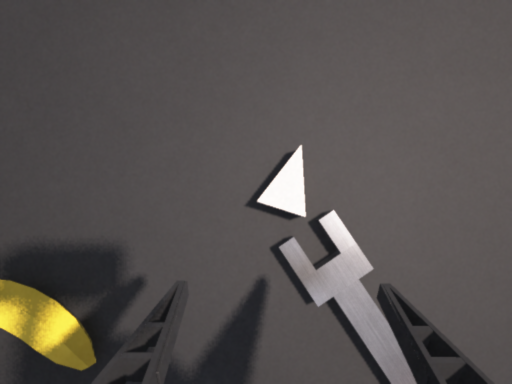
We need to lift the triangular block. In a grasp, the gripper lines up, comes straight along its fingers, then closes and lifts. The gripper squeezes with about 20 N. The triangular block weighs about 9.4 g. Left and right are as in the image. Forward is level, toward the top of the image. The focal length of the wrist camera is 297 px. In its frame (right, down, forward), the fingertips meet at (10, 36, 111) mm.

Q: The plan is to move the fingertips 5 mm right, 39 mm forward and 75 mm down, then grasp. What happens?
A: It's held firmly, and lifts cleanly.

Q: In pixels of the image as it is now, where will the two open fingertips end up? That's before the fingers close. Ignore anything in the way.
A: (224, 195) and (336, 197)

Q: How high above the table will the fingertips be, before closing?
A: 9 mm

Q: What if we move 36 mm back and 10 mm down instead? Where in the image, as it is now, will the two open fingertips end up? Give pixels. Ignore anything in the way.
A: (192, 373) and (370, 375)

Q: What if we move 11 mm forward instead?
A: (188, 257) and (377, 259)

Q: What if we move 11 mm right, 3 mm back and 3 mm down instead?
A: (219, 295) and (404, 297)

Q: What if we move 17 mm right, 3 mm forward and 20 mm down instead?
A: (237, 269) and (398, 271)
